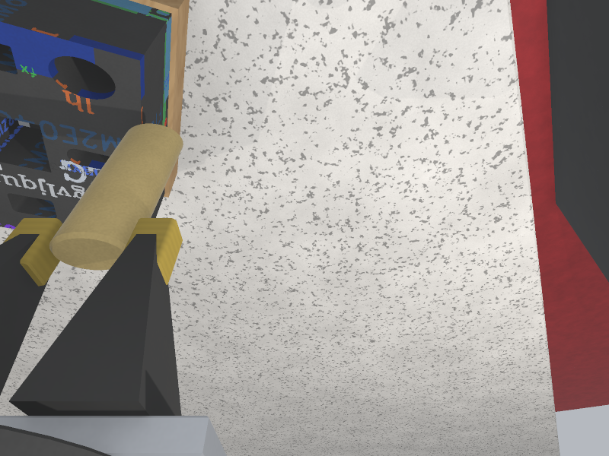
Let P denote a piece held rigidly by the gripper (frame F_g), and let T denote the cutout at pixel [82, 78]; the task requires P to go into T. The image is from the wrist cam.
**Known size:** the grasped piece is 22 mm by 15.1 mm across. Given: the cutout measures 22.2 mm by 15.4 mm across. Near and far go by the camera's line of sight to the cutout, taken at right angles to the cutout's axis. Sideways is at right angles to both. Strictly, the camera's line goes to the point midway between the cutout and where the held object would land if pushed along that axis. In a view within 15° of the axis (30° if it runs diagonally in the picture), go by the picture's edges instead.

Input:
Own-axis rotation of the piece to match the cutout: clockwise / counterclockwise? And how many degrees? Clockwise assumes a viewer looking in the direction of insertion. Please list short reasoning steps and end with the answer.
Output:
Across its tip, its midline runs from (130, 139) to (180, 139)
Matched to the cutout, that would run from (129, 133) to (180, 146)
So it's rolled about 17° counterclockwise
So: 17 deg clockwise

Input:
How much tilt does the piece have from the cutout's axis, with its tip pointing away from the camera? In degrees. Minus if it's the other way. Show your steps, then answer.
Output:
If it were straight, the piece would be seen about 39° from end-on
It's seen about 36° from end-on
Its tail end leans 39 - 36 = 3° closer to the camera, so its tip points farther from the camera
So: 3

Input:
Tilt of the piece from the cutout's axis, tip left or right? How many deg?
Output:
3 deg right
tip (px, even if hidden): (155, 139)
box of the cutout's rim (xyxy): [48, 56, 115, 99]
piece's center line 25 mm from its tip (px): (133, 177)
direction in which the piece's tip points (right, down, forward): [0.00, -0.69, 0.73]
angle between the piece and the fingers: 0 deg
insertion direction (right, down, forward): [-0.01, -0.74, 0.67]
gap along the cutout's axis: 7.6 mm
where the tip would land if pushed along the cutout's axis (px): (160, 129)
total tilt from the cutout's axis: 4 deg
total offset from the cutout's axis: 30.4 mm
